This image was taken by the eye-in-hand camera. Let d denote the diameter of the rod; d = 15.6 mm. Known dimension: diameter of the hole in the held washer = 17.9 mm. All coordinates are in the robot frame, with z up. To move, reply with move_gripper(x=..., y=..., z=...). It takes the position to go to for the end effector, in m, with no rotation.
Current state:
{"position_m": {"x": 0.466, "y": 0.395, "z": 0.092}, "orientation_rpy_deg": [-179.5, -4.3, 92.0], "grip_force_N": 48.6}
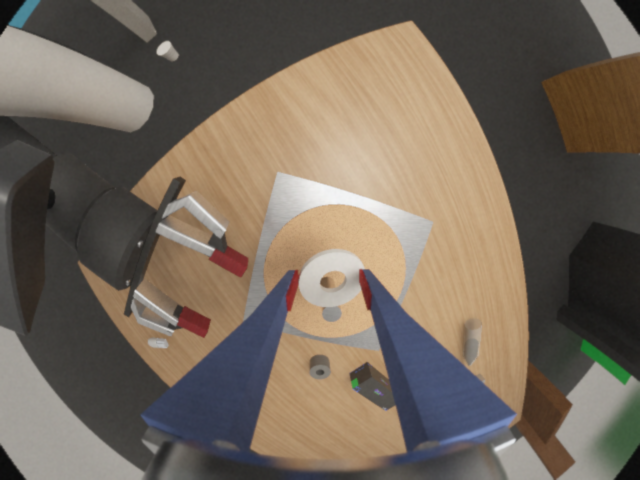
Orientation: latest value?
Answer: [-179.5, -4.3, 92.0]
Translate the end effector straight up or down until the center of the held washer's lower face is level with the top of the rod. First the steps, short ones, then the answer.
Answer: Now at {"x": 0.466, "y": 0.395, "z": 0.092}
Move by {"x": 0.000, "y": 0.000, "z": -0.016}
x: 0.466 + 0.000 = 0.466
y: 0.395 + 0.000 = 0.395
z: 0.092 - 0.016 = 0.076
Final answer: move_gripper(x=0.466, y=0.395, z=0.076)
